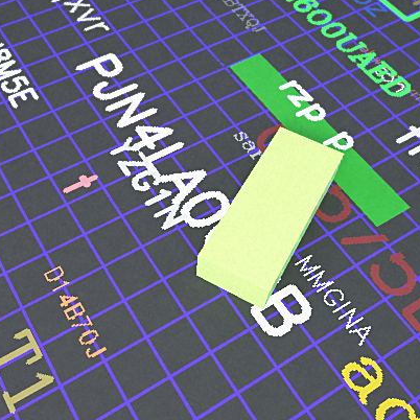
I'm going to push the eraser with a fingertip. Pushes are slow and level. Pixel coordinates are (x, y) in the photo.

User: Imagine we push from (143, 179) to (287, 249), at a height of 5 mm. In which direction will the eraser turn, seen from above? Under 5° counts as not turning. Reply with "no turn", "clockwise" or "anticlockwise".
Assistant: anticlockwise
